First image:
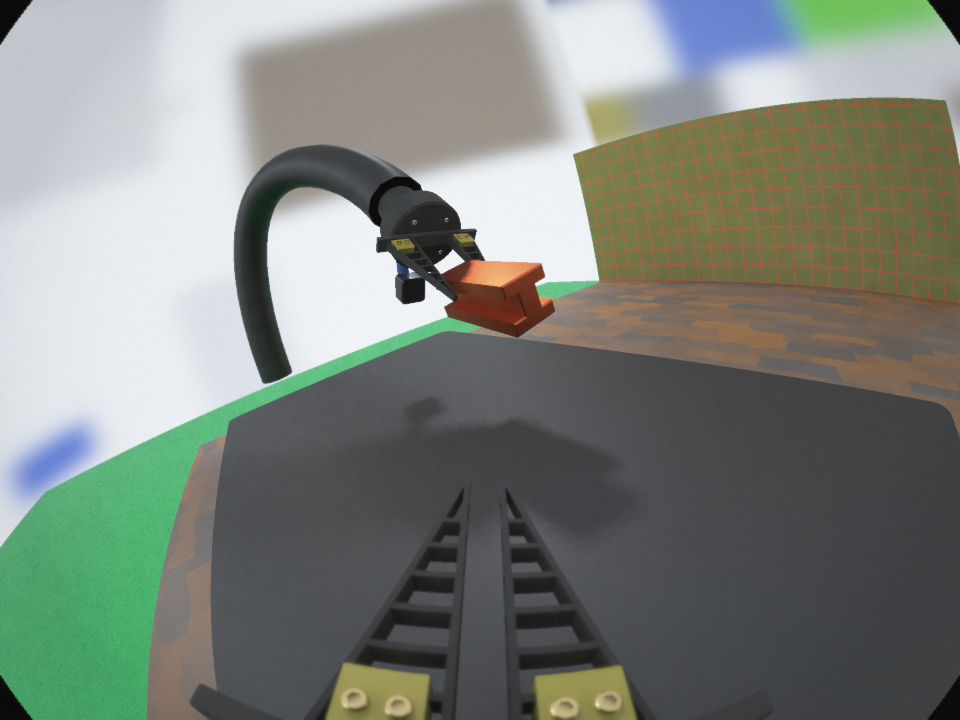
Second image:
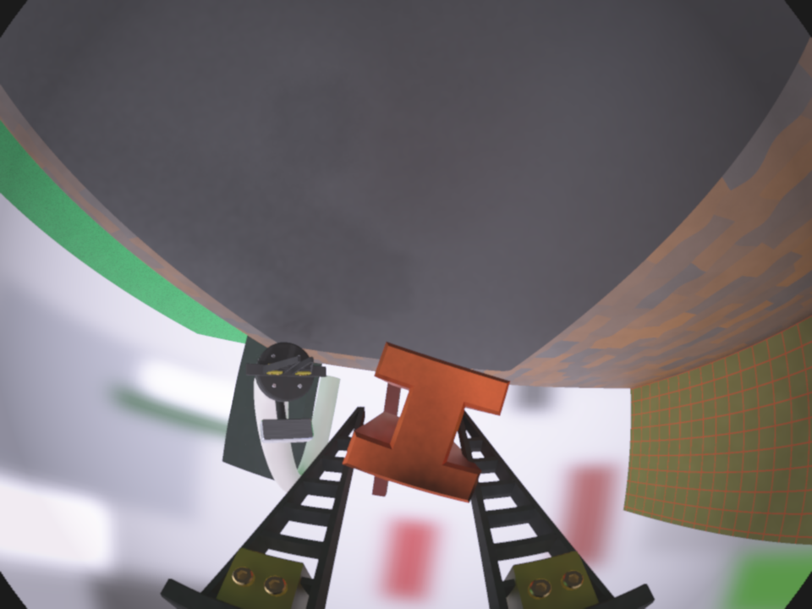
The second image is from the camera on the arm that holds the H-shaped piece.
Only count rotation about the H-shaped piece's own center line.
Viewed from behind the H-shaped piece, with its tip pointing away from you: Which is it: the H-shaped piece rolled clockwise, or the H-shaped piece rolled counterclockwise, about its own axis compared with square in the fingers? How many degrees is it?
18° clockwise
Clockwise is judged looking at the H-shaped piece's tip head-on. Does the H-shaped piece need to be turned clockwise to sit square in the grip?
yes
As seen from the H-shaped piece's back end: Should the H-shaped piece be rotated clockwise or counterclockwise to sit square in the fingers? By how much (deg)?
18° counterclockwise
